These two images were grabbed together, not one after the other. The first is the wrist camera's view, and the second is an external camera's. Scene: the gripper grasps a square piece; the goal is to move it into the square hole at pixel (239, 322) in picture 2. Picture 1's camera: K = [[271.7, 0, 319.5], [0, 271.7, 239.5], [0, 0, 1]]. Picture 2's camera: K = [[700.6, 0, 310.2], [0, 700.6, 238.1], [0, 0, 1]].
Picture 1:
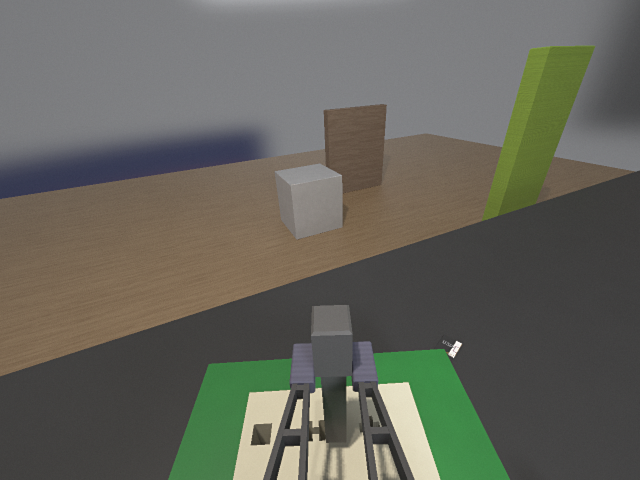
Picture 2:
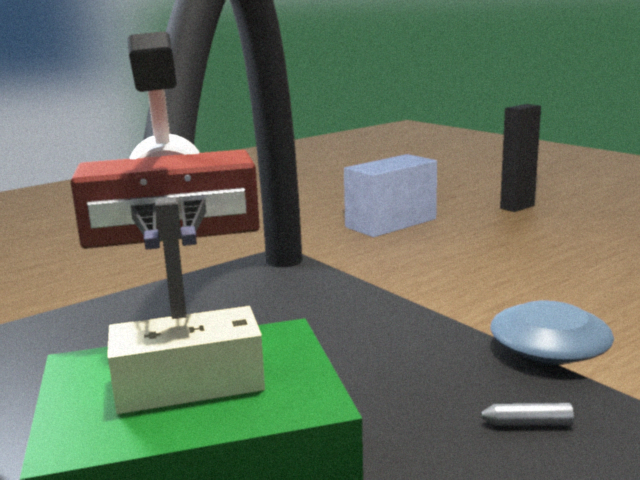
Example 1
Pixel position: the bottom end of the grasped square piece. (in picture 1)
[335, 431]

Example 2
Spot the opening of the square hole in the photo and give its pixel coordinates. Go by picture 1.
[261, 434]

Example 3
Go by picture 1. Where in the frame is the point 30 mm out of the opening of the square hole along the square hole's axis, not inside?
[252, 405]

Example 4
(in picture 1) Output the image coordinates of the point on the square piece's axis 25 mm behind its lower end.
[334, 405]

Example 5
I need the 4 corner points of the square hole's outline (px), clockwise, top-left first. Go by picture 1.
[253, 424], [272, 423], [270, 444], [250, 445]

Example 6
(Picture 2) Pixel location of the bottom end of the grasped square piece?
[179, 315]

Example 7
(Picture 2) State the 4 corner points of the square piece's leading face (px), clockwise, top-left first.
[171, 313], [186, 311], [186, 317], [171, 319]

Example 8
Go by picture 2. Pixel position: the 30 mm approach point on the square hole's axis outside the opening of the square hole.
[236, 284]

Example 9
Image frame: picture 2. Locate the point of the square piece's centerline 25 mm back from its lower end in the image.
[175, 283]

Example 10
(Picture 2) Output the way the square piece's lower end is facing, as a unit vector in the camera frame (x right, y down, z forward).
[0.04, 0.95, 0.32]

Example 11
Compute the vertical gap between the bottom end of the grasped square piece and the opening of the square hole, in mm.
10 mm

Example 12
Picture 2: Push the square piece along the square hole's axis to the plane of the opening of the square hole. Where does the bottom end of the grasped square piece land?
[180, 327]

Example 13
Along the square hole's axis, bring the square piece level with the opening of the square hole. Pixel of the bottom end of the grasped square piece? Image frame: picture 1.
[336, 440]

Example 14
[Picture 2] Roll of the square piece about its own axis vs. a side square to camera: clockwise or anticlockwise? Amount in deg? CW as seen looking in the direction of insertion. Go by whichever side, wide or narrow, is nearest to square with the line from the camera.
Hard to tell from this view: somewhere between 5° clockwise and 26° anticlockwise. A closer look or another angle would help.
